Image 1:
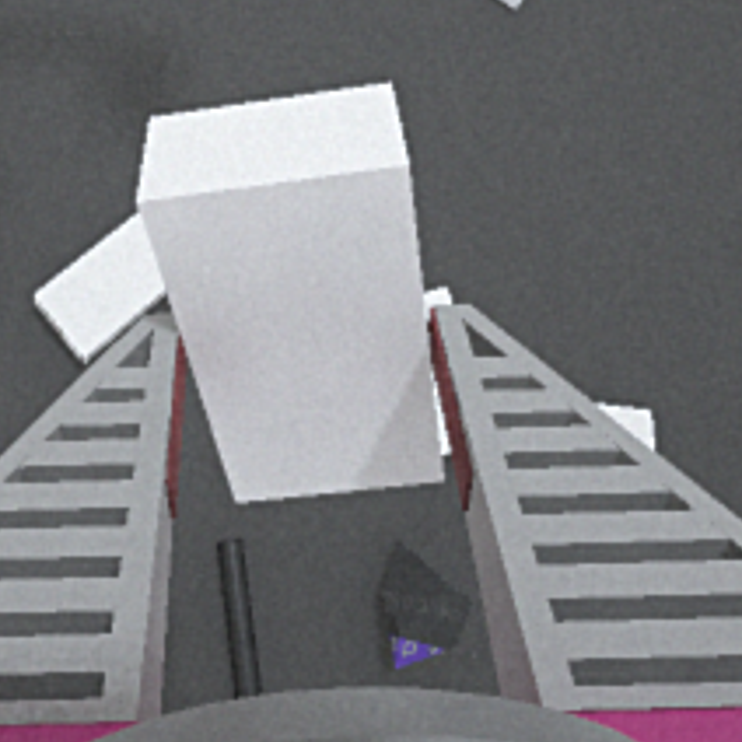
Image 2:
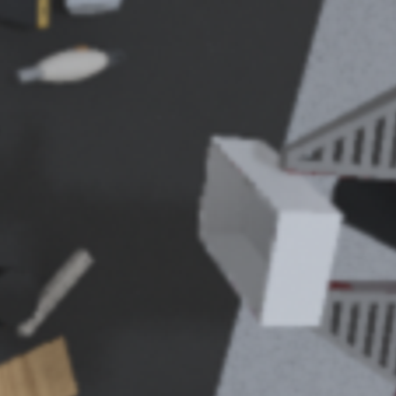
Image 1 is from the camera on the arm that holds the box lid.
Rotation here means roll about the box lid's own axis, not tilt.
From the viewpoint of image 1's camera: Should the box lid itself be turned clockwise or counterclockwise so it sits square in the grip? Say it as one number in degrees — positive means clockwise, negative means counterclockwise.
8
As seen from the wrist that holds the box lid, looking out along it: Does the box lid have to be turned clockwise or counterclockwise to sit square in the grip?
clockwise
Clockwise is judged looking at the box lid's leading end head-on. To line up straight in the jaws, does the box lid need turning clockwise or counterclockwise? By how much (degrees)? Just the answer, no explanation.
counterclockwise, 8°
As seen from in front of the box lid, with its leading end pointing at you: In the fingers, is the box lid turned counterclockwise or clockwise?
clockwise
